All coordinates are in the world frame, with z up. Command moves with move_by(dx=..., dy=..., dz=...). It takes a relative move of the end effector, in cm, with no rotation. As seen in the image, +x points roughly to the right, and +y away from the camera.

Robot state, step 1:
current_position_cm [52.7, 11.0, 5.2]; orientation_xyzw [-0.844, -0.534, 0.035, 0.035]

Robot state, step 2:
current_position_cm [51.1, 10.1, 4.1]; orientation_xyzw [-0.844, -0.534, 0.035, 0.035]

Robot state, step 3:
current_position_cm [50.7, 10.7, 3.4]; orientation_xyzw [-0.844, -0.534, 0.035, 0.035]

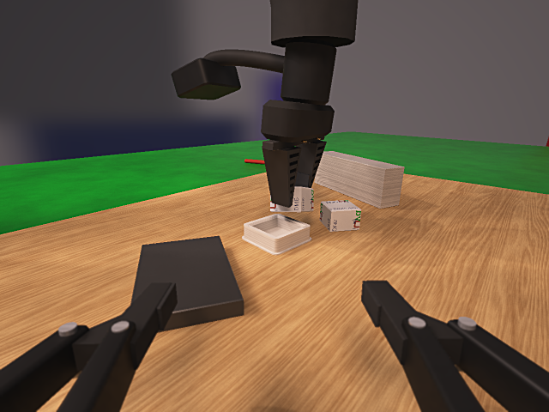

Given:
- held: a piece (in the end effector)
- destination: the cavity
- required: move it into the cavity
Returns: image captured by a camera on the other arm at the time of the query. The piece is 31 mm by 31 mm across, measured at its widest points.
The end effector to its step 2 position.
move_by(dx=0.4, dy=-0.6, dz=0.7)
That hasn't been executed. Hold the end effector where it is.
move_by(dx=0.0, dy=0.0, dz=0.0)
